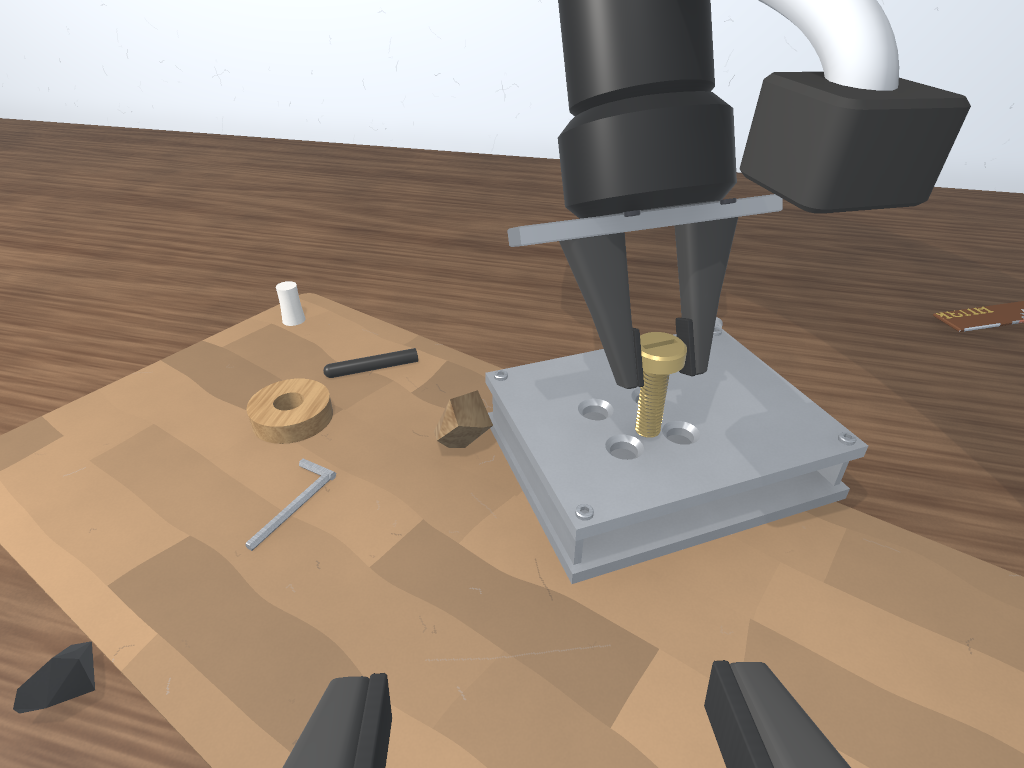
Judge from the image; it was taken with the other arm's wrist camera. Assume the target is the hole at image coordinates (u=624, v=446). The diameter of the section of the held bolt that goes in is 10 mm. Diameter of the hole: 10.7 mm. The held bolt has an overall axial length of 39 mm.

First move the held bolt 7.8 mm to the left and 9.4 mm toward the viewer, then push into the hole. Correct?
Yes. It's already straight, so go ahead.
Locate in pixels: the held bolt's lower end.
x=647, y=430
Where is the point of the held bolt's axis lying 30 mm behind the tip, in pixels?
x=656, y=366
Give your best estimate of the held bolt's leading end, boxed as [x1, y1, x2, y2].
[635, 422, 660, 438]
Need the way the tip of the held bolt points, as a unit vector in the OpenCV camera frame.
[0.01, 0.82, 0.58]
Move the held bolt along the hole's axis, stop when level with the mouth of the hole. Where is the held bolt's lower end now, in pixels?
x=646, y=434
